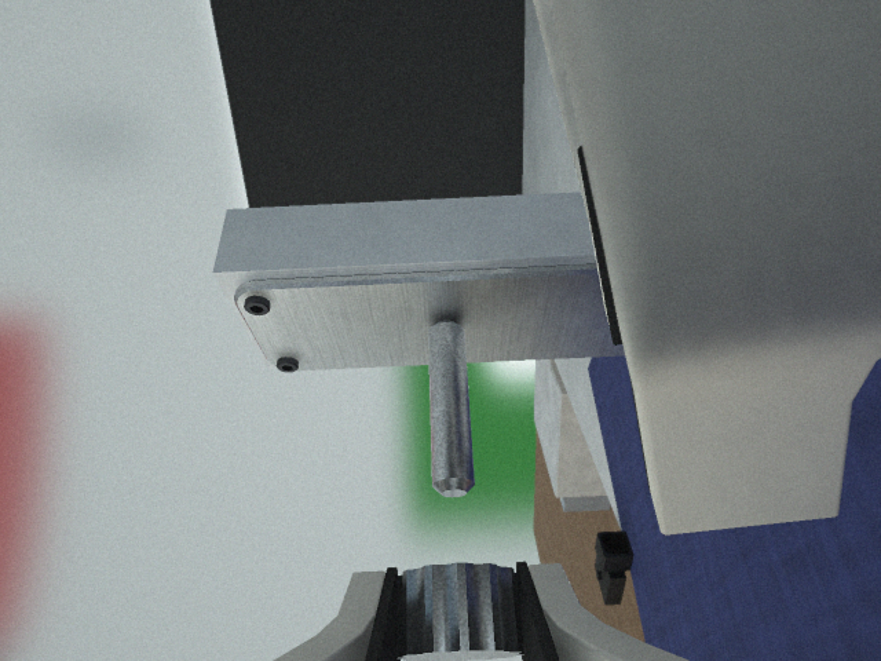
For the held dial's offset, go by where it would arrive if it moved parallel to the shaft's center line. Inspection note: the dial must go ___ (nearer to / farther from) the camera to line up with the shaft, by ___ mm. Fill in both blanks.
Nearer to, 2.8 mm

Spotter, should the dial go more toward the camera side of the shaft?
Yes

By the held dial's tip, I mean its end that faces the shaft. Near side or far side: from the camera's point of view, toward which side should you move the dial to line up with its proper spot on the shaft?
Near side
